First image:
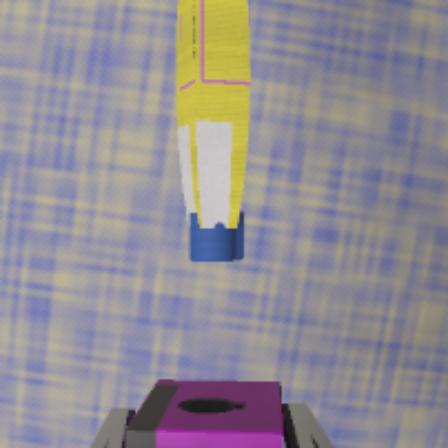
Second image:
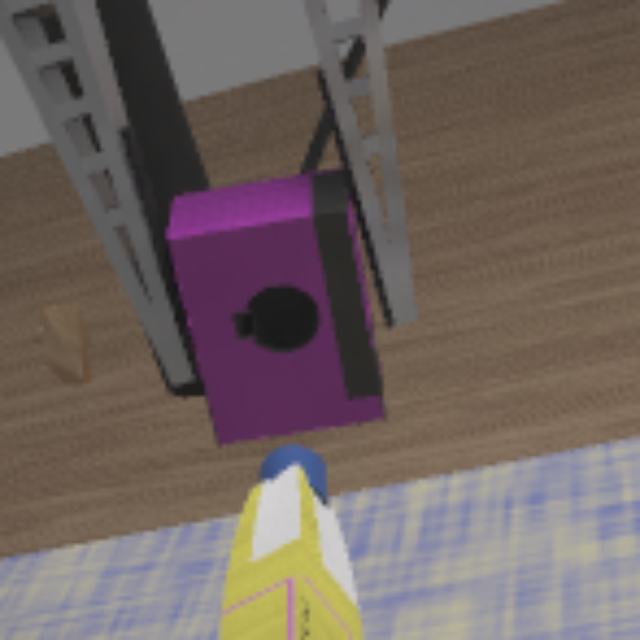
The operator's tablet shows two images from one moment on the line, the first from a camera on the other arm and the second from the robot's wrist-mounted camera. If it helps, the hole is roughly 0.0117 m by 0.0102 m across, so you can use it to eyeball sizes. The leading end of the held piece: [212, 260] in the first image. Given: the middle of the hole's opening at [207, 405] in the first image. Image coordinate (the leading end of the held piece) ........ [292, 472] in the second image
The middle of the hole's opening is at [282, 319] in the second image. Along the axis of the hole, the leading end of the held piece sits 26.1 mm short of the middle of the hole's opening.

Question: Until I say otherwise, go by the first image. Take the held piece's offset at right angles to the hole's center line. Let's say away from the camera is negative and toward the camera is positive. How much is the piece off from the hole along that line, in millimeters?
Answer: -10 mm
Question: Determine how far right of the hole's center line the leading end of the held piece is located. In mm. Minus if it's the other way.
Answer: 1
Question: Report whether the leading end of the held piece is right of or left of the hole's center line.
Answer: Right
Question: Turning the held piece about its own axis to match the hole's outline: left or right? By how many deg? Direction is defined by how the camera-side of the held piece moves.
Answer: Left, 23°
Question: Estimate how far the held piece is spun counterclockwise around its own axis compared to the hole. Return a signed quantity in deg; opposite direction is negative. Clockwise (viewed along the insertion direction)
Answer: 23
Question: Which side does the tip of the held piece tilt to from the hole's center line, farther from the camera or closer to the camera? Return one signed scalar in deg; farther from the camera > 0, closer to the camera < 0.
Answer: 0
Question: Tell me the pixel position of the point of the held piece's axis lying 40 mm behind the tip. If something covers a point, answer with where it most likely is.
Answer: [211, 54]
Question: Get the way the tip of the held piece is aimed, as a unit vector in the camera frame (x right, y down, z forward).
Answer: [0.00, 1.00, 0.07]
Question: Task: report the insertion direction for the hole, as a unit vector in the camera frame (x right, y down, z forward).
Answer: [0.01, 1.00, 0.07]
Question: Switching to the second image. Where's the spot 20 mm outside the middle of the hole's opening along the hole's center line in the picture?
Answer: [281, 386]
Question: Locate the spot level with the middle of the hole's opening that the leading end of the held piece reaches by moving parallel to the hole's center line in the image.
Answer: [292, 376]
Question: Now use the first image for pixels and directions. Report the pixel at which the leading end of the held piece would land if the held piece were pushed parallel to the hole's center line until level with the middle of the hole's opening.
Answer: [213, 392]
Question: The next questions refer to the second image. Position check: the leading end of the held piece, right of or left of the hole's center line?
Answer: Right
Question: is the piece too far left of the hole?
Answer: no
